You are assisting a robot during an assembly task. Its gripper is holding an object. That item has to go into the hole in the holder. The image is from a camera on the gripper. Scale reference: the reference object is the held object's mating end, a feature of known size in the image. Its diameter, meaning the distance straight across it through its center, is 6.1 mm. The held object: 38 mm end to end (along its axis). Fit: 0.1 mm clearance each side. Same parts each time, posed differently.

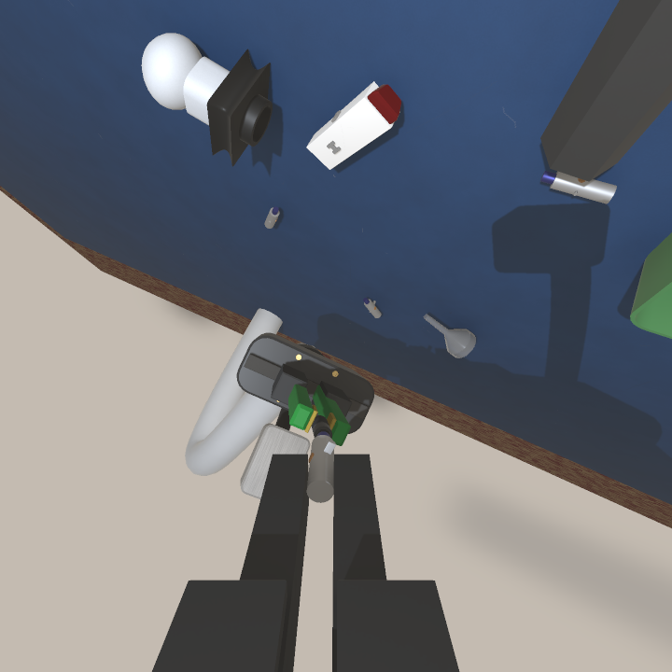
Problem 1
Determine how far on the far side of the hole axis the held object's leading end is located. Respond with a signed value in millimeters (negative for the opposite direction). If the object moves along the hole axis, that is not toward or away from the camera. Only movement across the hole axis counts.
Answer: -3

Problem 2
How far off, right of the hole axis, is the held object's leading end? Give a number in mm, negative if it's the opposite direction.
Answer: 0

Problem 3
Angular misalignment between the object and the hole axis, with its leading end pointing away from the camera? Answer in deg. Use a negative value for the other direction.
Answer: -12
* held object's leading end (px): (323, 436)
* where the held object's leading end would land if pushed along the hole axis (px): (321, 430)
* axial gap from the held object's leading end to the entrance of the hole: 11 mm

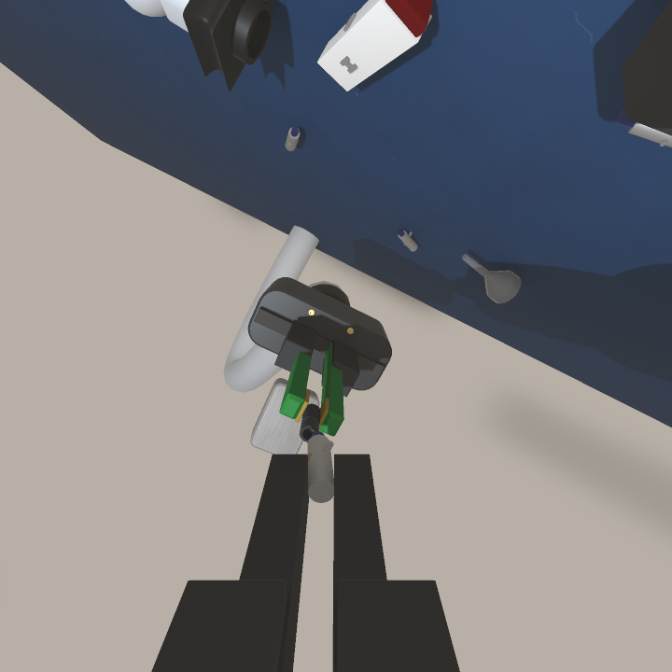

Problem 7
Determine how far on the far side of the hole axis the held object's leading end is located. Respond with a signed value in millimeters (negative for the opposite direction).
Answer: 0

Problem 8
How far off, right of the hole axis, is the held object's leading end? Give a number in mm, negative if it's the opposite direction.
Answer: 4

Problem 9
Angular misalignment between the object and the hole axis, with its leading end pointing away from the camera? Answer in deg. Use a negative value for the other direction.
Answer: 0
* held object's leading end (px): (318, 436)
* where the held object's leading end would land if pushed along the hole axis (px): (318, 435)
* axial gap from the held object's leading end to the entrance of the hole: 1 mm
